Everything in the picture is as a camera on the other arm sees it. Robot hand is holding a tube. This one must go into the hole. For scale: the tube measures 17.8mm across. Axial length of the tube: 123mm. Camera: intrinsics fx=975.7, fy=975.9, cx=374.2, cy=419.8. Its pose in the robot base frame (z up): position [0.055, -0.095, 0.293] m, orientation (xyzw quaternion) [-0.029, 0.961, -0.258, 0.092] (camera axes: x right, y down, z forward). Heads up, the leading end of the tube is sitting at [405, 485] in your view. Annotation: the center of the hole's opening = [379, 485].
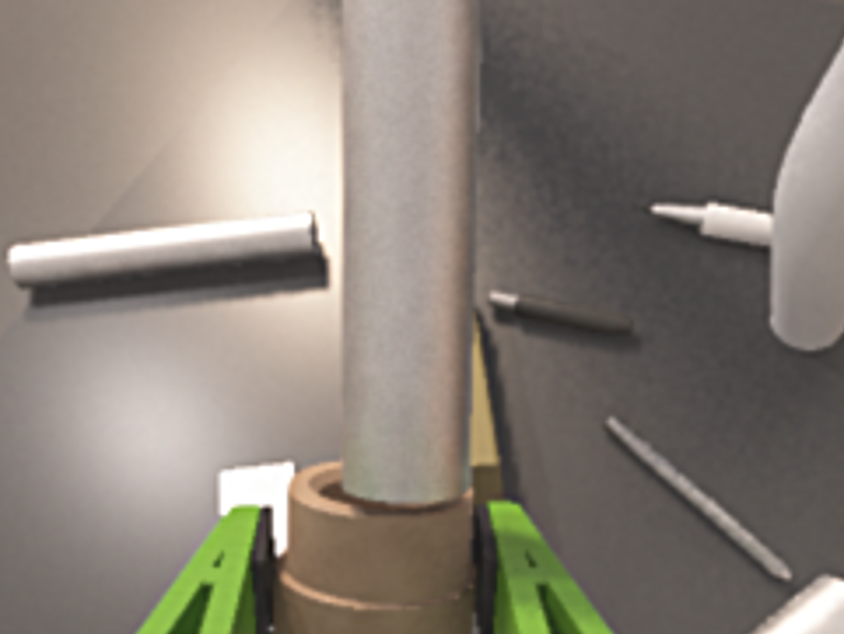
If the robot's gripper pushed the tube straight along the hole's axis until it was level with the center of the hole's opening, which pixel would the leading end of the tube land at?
[404, 506]
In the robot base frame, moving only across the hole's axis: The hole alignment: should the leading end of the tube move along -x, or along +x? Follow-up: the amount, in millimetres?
+x, 5.1 mm
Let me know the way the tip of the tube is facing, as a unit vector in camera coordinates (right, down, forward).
[-0.01, 0.98, 0.18]
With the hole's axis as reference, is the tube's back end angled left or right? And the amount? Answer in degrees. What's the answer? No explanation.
Left, 2°
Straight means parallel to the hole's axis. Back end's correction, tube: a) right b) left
a
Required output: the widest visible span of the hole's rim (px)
122 px
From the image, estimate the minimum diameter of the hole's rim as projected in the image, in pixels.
37 px
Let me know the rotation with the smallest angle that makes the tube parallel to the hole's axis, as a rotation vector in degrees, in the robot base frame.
[-2, -2, -2]
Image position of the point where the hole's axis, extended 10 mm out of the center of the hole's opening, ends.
[383, 420]
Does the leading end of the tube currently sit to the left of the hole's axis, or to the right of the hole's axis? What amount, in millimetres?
Right, 3.7 mm
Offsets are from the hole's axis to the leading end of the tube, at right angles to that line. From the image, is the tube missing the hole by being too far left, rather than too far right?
No
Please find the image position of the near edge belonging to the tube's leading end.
[405, 502]
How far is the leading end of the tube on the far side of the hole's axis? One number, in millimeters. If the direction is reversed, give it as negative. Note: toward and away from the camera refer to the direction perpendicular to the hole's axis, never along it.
-9.2
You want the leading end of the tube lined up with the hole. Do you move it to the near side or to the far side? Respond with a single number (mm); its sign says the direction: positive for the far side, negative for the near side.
9.2
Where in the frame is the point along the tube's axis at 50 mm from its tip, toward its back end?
[410, 110]
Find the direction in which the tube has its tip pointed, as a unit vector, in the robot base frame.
[0.03, 0.76, -0.65]
